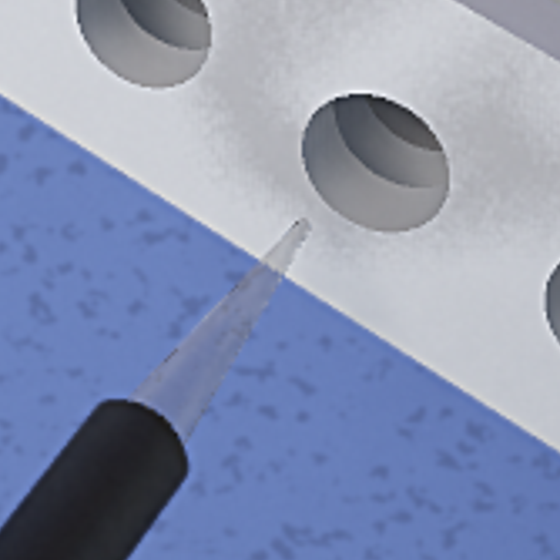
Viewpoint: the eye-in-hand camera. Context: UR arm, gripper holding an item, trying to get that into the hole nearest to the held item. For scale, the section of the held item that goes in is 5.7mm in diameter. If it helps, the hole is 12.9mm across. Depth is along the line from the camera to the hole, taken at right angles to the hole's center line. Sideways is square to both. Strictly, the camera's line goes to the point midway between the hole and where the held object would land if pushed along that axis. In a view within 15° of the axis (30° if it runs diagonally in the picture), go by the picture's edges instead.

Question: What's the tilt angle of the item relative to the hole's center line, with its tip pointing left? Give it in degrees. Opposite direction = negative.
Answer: -1

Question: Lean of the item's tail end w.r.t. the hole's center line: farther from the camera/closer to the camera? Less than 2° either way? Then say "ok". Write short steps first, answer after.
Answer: If it were straight, the item would be seen about 38° from end-on
It's seen about 48° from end-on
Its tail end leans 48 - 38 = 10° farther from the camera, so its tip points closer to the camera
Answer: Farther

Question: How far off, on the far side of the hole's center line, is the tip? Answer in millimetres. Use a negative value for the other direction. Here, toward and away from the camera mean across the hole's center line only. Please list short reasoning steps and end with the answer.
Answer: Tip at (305, 223), hole at (374, 163)
Gap along the axis ≈ 5.6 mm
Pushed straight in, it lands at (329, 191)
Its miss has a component of 49.1 px farther from the camera
Scale that way ≈ 9.62 px/mm
Offset = 49.1 / 9.62 = 5.1 mm
Answer: 5.1

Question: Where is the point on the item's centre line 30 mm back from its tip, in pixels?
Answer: (121, 467)

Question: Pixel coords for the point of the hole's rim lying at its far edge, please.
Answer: (338, 213)

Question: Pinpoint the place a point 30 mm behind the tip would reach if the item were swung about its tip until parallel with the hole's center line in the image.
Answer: (154, 430)

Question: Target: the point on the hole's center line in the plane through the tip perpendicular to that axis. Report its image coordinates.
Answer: (351, 196)

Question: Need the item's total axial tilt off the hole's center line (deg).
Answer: 10°
